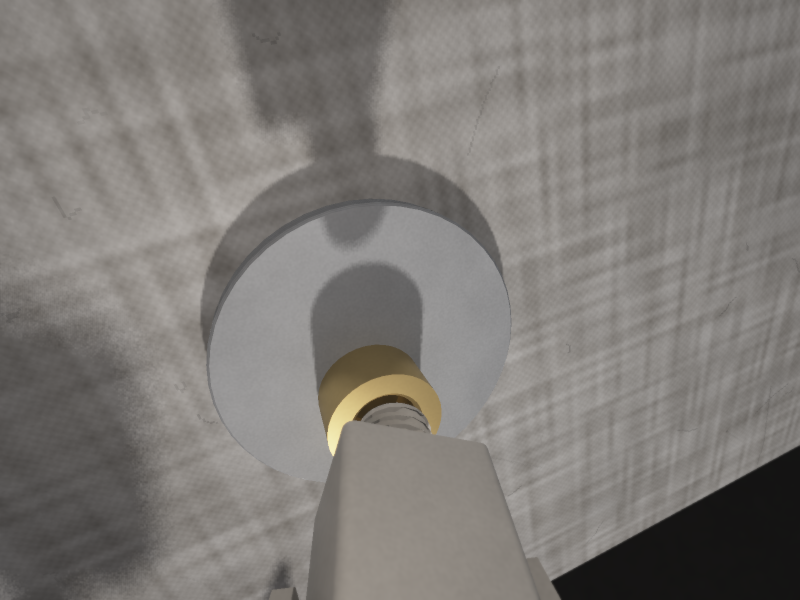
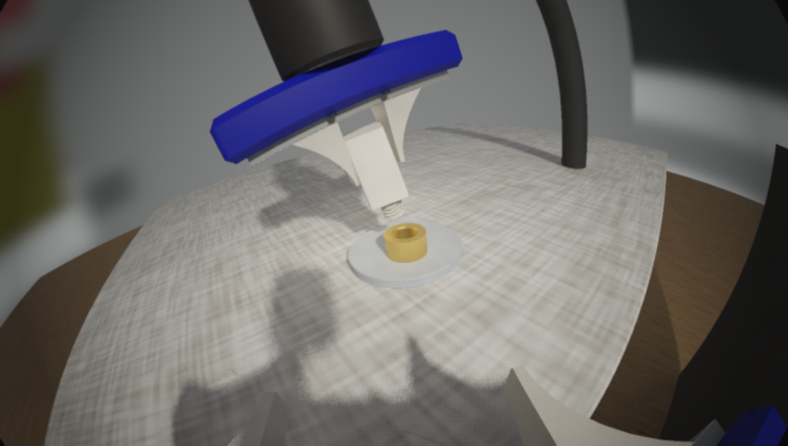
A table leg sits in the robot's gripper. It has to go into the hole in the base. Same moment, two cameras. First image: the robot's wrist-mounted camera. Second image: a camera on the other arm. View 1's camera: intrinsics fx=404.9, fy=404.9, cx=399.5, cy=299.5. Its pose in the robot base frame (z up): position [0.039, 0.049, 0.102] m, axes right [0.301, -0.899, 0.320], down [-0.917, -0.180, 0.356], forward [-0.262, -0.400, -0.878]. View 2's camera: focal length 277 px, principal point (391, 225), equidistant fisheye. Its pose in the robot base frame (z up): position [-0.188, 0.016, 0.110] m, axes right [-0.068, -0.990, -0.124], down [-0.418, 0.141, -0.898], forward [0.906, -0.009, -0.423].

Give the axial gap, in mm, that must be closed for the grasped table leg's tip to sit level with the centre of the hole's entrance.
12.1 mm
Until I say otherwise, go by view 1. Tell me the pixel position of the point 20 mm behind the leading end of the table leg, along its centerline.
(401, 513)
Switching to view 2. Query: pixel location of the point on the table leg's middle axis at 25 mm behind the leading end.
(382, 182)
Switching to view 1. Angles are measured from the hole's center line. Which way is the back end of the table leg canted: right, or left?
It's canted left.
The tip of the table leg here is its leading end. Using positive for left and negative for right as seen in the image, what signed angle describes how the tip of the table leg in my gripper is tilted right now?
-14°
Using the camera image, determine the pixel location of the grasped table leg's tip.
(393, 430)
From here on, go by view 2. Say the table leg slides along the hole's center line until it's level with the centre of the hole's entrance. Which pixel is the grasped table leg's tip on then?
(396, 228)
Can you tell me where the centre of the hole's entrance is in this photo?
(404, 232)
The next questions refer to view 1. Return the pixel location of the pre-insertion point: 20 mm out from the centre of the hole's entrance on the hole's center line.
(415, 487)
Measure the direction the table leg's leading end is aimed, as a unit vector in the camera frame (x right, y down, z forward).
[-0.08, -0.40, 0.91]
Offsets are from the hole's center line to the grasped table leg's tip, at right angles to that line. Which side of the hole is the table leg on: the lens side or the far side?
the lens side
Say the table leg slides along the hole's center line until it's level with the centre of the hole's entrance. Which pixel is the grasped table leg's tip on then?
(378, 398)
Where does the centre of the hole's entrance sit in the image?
(387, 426)
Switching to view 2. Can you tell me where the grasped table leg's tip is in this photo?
(394, 213)
